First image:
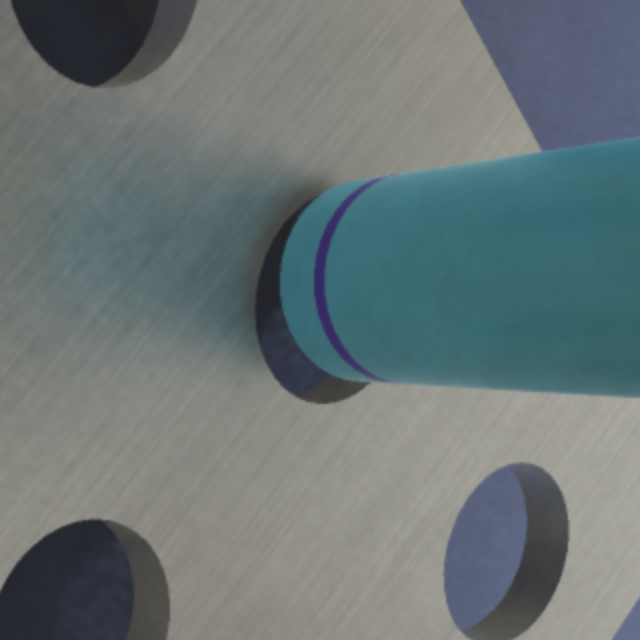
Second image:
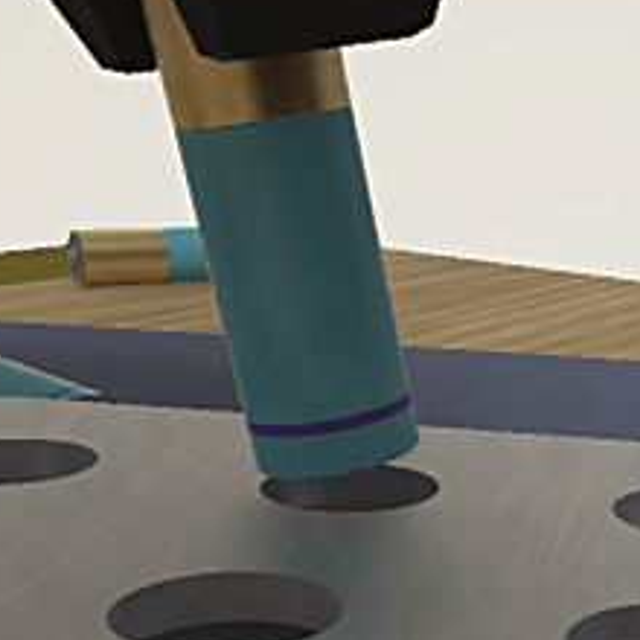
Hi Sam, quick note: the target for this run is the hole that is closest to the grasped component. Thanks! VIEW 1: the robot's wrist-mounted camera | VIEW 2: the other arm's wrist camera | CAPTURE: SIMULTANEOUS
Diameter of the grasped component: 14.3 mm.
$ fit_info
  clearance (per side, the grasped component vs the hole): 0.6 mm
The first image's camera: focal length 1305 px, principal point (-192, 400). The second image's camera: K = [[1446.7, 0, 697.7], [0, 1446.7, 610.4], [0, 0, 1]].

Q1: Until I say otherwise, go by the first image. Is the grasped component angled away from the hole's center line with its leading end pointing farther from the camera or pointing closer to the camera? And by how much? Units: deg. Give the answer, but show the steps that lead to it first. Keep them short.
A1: If it were straight, the grasped component would be seen about 49° from end-on
It's seen about 40° from end-on
Its tail end leans 49 - 40 = 9° closer to the camera, so its leading end points farther from the camera
Answer: Farther, 9°
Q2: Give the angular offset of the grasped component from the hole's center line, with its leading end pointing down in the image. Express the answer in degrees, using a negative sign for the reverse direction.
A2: 5
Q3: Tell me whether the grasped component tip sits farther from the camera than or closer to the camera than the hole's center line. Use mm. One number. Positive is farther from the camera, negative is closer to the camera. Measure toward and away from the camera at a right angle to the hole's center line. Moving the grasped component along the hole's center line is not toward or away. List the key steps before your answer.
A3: The first image: leading end at (361, 281), hole at (334, 298)
The second image: leading end at (340, 456), hole at (351, 486)
Let g be the gap along the axis, d the offset away from the first image's camera, and s the offset downward in the first image
s ≈ -1.4 mm
In the first image it looks 1.6 mm out along the axis: 0.75 g + 0.67 d + 0.01 s = 1.6
In the second image it looks -0.9 mm across the axis (right is positive): 0.91 d + 0.41 s = -0.9
Solving: g = 2.5 mm, d = -0.4 mm
Answer: -0.4
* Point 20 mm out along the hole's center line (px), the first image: (603, 323)
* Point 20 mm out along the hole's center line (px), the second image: (345, 256)
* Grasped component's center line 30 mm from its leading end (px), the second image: (260, 101)
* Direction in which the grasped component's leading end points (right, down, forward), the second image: [0.12, 0.91, 0.39]
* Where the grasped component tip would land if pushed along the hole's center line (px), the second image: (341, 482)
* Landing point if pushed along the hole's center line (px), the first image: (334, 279)
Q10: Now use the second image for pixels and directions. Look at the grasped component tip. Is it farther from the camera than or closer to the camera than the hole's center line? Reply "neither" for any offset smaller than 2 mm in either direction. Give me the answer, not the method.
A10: neither
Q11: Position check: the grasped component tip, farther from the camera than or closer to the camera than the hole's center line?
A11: Farther
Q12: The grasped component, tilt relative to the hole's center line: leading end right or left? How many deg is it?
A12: Right, 11°
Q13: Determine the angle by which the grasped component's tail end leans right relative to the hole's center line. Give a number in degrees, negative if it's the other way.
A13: -11
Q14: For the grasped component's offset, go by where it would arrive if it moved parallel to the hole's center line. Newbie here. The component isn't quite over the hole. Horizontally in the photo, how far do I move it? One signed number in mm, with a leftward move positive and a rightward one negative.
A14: -0.9 mm
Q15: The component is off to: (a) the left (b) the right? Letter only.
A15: a
